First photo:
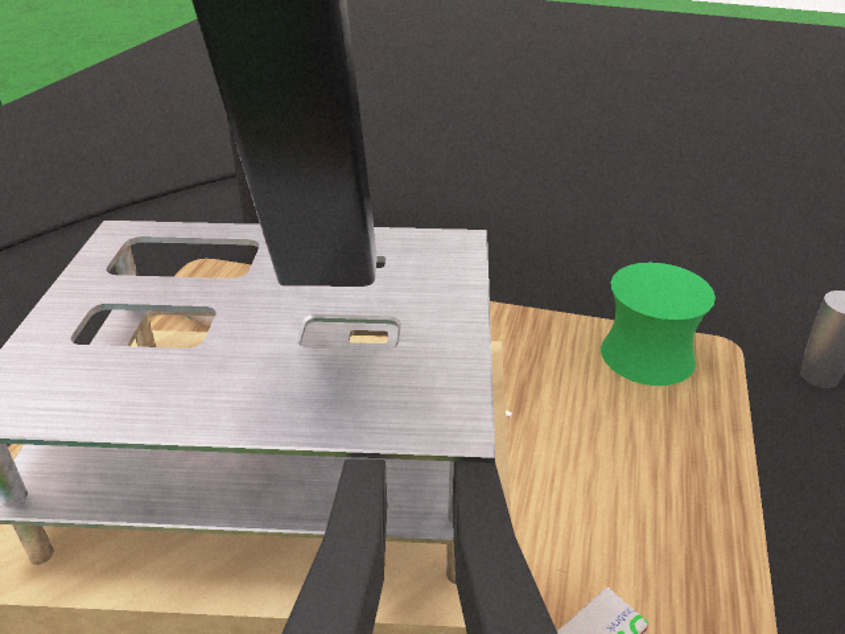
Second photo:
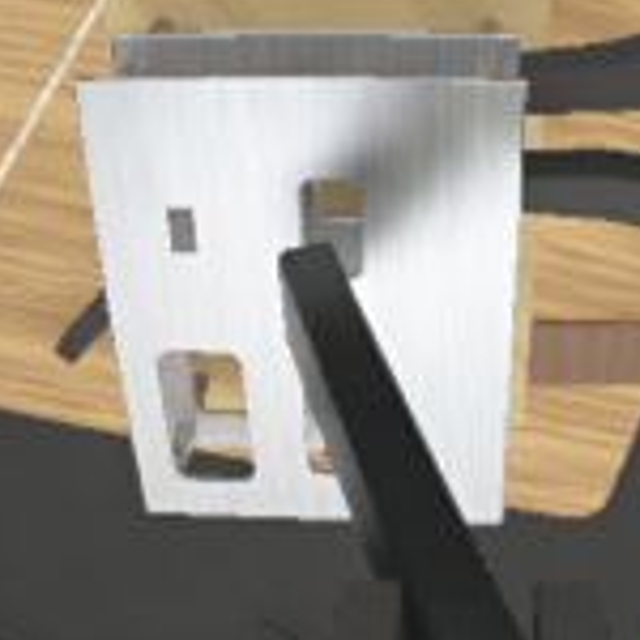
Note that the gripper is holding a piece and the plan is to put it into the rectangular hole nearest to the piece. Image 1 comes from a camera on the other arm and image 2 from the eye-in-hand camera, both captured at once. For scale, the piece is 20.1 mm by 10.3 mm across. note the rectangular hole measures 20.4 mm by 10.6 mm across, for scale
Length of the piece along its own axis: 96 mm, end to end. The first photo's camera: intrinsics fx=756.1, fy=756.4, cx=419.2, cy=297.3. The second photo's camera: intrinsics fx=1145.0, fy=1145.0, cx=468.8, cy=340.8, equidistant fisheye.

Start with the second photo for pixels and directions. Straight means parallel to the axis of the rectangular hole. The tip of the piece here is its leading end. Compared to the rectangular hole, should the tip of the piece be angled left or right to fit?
Right.
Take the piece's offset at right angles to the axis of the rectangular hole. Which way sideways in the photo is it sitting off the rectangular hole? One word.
left
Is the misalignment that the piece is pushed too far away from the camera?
Yes
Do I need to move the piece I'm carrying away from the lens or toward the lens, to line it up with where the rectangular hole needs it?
I need to move it toward the lens.
